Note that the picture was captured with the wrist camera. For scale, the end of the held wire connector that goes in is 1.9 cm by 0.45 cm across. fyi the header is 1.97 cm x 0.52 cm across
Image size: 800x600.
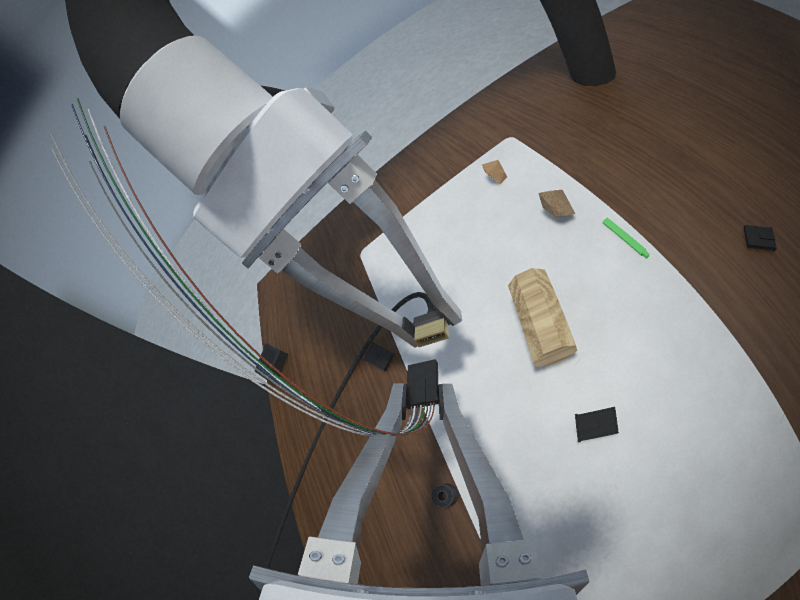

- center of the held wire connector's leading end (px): [422, 363]
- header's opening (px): [431, 339]
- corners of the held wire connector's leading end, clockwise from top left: [407, 364], [435, 358], [437, 362], [410, 368]
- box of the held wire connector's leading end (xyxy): [407, 358, 437, 368]
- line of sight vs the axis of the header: 43 degrees
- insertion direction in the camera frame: [0.08, -0.60, 0.80]
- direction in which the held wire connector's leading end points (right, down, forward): [0.04, -0.70, 0.72]
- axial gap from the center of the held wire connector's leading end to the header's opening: 18.2 mm
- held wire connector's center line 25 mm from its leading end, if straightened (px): [421, 395]
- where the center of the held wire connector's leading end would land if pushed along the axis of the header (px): [423, 343]
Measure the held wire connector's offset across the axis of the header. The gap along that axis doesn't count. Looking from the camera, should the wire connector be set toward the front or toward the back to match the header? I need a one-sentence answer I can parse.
It should be set toward the front.
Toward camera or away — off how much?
4.5 mm away from the camera.
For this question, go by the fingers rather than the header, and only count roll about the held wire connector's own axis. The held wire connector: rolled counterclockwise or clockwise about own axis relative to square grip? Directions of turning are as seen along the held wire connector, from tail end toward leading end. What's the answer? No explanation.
counterclockwise
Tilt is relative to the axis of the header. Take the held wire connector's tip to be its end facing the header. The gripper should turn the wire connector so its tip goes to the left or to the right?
So the tip goes to the right.
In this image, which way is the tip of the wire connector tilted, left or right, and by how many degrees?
Left, 2 degrees
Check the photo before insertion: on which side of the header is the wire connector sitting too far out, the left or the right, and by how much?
The left, 5.4 mm
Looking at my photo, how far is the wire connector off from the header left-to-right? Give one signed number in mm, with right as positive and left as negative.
-5.4 mm
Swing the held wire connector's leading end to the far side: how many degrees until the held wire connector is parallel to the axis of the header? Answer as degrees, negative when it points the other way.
+7
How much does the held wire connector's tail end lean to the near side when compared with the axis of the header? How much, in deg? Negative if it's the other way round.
-7
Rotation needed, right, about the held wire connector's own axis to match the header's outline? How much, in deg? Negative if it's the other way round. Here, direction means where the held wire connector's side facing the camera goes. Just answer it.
-4
